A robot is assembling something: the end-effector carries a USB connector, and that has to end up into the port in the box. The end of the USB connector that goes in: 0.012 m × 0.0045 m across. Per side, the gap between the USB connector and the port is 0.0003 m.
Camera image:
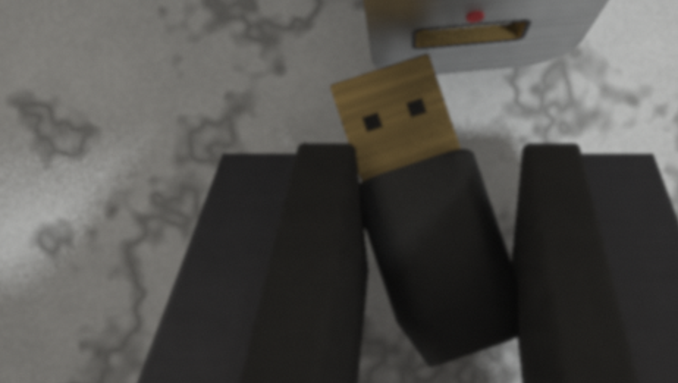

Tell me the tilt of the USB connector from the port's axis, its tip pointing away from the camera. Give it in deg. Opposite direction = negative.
0
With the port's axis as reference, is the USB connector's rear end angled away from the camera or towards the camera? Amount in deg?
0°
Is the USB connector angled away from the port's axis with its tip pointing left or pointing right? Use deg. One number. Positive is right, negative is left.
-12
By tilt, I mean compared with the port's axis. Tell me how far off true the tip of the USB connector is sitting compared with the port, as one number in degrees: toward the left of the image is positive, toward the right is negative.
12°
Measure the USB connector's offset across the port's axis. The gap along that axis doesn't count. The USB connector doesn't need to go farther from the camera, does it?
No, it doesn't.
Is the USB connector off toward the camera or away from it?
away
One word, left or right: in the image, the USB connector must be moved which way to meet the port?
right
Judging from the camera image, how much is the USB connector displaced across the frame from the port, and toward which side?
11.0 mm toward the left
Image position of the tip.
(380,74)
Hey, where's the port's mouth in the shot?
(470,34)
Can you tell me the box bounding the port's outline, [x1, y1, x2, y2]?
[415, 20, 527, 47]
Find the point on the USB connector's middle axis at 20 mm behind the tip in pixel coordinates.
(434,235)
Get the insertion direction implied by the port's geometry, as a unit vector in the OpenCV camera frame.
[-0.12, -0.99, 0.05]
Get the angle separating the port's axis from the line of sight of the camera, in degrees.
69
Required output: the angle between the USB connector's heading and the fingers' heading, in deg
45
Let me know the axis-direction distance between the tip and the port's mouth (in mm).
3.1
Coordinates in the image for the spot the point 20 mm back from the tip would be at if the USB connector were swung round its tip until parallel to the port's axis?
(399,243)
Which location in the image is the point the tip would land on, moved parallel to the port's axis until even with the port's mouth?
(377,48)
